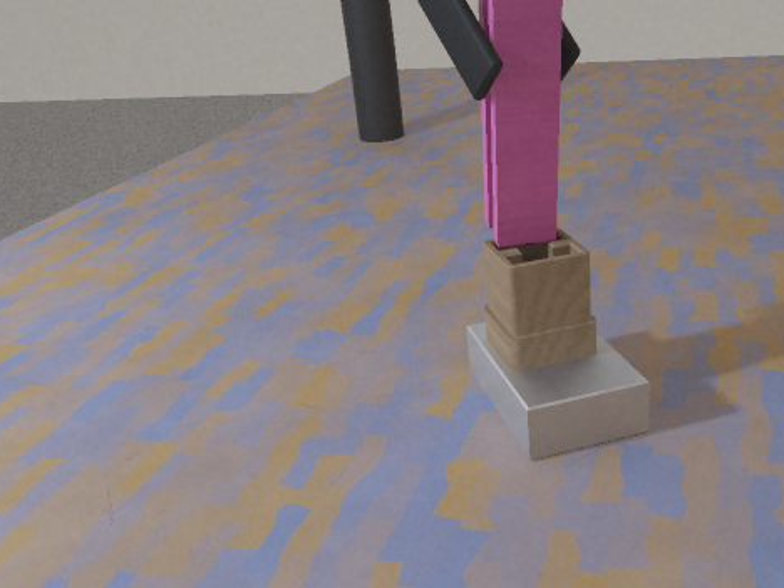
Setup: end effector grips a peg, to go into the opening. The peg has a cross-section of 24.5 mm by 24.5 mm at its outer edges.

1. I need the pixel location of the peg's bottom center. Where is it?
(519, 232)
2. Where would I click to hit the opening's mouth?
(535, 246)
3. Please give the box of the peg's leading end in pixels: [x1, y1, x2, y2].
[489, 218, 551, 247]
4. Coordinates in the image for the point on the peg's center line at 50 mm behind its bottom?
(519, 114)
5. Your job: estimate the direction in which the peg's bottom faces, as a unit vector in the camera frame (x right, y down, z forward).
[0.02, 0.80, 0.60]
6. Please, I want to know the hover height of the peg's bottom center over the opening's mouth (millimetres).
2 mm
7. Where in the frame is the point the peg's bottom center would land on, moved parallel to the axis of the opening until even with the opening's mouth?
(520, 236)
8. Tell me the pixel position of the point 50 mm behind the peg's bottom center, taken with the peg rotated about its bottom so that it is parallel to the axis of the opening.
(512, 109)
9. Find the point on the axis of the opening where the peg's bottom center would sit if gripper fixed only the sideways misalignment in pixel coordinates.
(534, 241)
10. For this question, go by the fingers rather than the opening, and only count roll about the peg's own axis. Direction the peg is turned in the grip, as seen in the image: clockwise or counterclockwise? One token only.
clockwise
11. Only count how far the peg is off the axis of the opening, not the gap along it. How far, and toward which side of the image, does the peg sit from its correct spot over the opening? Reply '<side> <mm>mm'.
left 6mm
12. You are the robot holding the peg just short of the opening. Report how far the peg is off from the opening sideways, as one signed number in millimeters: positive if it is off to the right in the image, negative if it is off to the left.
-6 mm
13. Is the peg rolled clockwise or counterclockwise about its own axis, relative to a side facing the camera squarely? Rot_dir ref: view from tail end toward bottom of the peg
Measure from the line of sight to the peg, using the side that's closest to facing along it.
counterclockwise
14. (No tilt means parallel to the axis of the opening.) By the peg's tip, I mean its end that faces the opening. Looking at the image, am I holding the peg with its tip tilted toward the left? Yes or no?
Yes
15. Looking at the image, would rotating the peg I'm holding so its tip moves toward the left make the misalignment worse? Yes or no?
Yes
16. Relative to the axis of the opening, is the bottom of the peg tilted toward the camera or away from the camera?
away
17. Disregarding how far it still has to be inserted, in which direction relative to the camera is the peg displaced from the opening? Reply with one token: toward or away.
away
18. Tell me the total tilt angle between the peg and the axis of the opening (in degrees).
9°
